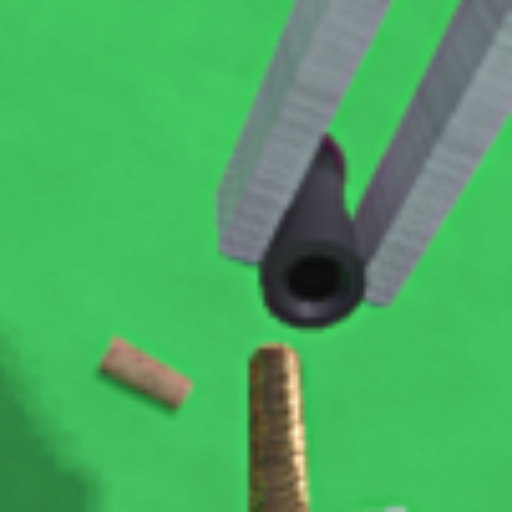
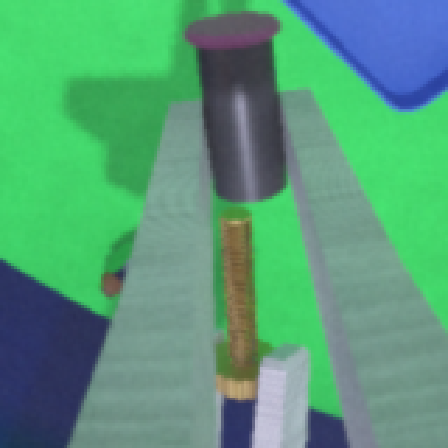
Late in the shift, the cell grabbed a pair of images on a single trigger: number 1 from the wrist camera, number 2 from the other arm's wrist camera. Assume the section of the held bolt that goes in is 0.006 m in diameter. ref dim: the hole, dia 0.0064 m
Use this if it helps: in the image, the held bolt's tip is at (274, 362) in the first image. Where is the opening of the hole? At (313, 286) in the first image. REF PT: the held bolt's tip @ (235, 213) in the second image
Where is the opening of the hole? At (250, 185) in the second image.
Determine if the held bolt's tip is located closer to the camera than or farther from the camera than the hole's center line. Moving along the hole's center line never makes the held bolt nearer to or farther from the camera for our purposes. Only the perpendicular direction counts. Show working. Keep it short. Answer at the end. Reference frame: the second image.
The second image: tip at (235, 213), hole at (250, 185)
The first image: tip at (274, 362), hole at (313, 286)
Let g be the gap along the axis, d the offset away from the second image's camera, and s the offset to the right in the second image
s ≈ -3.1 mm
In the second image it looks 5.0 mm out along the axis: 0.89 g - 0.46 d - 0.01 s = 5.0
In the first image it looks 7.4 mm out along the axis: 0.55 g + 0.68 d + 0.48 s = 7.4
Solving: g = 8.7 mm, d = 6.0 mm
So: farther

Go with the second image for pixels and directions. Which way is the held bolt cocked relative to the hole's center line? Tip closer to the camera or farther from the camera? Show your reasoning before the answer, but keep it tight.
Tip at (235, 213)
30 mm back along its center line: (242, 336)
If it were straight, that would be at (252, 338)
The difference has a component of 2.9 px farther from the camera
At about 3.06 px/mm, that's 2.9 / 3.06 = 0.9 mm
Its tail end leans asin(0.9 / 30) = 2° that way, so its tip points closer to the camera
So: closer

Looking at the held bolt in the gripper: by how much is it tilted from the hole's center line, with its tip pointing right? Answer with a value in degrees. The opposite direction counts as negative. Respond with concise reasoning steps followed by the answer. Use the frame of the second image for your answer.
Tip at (235, 213)
30 mm back along its center line: (242, 336)
If it were straight, that would be at (252, 338)
The difference has a component of 10.1 px left
At about 5.11 px/mm, that's 10.1 / 5.11 = 2.0 mm
Its tail end leans asin(2.0 / 30) = 4° that way, so its tip points right
So: 4
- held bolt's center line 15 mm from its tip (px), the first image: (276, 450)
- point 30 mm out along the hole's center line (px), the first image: (349, 454)
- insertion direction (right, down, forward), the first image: [-0.10, -0.42, 0.90]
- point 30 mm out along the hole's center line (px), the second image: (267, 321)
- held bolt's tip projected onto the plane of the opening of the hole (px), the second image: (230, 171)
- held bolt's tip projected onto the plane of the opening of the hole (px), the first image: (268, 318)
